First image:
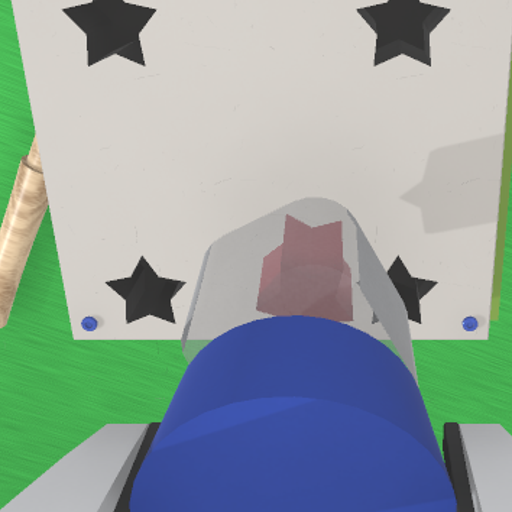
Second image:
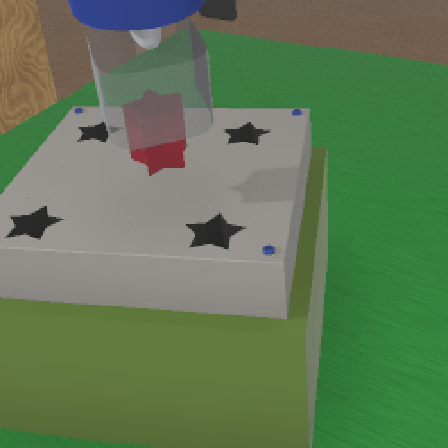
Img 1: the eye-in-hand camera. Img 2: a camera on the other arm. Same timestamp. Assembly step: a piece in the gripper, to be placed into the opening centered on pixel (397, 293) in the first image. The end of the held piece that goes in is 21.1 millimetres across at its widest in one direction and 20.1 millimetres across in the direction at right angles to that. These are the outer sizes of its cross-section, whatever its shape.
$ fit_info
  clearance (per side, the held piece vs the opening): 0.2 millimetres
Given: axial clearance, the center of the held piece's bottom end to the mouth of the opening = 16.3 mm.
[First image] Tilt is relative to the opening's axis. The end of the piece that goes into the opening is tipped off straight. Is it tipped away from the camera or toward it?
toward

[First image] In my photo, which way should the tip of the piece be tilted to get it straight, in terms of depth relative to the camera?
Away from the camera

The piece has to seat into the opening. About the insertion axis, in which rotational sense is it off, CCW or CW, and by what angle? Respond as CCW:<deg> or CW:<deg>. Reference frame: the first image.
CCW:27

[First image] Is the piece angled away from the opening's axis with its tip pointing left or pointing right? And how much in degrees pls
left, 2°

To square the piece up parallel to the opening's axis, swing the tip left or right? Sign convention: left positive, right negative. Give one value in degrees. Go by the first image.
-2

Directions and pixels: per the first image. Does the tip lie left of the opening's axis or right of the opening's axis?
left

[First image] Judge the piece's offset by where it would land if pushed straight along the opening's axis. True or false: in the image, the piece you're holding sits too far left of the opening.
True

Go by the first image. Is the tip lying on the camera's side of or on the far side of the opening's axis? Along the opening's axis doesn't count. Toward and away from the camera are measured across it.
camera's side

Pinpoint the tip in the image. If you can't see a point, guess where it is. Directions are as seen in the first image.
(309, 249)

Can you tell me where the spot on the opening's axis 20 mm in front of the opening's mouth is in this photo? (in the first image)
(400, 331)

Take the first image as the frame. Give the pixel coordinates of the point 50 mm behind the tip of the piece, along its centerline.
(303, 380)

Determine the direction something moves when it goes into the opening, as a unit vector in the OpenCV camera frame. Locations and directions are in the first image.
[0.00, -0.43, 0.90]

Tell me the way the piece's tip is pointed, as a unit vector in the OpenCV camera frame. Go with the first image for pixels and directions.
[-0.04, -0.51, 0.86]

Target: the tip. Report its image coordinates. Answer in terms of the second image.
(161, 159)

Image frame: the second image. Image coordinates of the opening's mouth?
(214, 232)

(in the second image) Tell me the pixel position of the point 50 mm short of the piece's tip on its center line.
(143, 33)

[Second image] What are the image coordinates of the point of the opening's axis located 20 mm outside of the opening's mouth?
(208, 183)

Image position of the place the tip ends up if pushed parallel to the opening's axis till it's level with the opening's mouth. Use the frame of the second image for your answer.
(167, 196)

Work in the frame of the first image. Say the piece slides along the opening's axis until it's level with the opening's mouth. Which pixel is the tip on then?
(313, 223)
